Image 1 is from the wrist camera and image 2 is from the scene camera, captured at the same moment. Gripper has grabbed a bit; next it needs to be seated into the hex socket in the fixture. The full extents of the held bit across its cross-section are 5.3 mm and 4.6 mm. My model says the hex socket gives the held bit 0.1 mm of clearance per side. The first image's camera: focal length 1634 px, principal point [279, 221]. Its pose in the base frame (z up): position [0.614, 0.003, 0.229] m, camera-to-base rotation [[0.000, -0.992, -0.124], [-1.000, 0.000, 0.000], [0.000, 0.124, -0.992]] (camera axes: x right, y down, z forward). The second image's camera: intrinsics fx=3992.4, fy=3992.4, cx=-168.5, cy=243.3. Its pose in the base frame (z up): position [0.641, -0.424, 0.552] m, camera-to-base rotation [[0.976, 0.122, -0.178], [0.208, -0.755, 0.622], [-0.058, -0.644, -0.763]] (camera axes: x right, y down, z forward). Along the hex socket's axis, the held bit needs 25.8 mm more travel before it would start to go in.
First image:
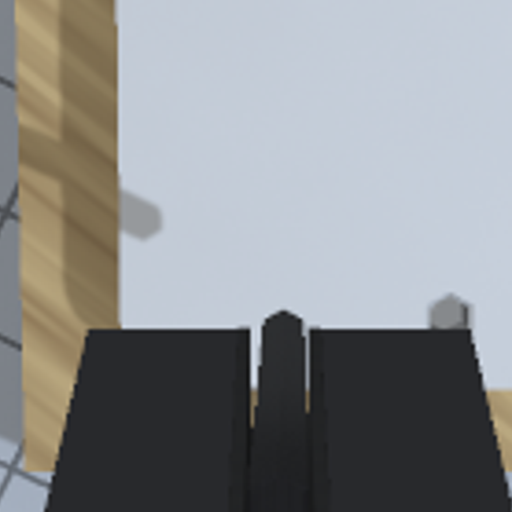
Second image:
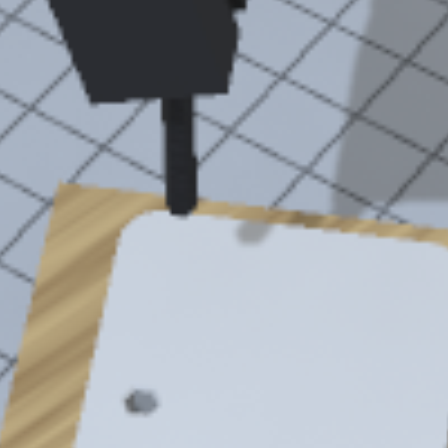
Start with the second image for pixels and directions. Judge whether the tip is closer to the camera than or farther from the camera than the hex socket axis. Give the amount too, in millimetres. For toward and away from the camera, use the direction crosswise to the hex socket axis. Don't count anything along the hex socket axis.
farther, 20.4 mm
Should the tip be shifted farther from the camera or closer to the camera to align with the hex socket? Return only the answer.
closer
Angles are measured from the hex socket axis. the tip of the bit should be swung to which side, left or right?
left
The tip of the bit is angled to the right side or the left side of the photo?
It is angled to the right side.
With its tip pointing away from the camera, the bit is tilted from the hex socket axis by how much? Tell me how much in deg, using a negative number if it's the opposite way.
-1
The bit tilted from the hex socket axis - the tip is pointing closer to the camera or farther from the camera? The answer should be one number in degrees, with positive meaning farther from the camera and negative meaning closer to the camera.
-1
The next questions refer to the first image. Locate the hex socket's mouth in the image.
[449, 318]
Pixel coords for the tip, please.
[283, 331]
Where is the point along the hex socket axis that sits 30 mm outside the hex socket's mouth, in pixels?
[477, 368]
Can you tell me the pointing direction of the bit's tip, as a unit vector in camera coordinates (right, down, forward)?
[0.01, -0.16, 0.99]
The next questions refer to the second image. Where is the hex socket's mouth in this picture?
[140, 400]
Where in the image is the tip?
[181, 207]
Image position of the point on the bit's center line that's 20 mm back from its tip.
[178, 125]
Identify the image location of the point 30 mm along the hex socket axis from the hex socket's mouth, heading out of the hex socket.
[141, 286]
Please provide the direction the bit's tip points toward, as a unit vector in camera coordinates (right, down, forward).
[0.09, 0.65, 0.75]
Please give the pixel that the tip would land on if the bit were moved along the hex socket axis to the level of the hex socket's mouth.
[180, 305]
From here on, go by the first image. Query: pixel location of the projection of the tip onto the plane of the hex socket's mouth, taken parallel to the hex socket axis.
[283, 292]
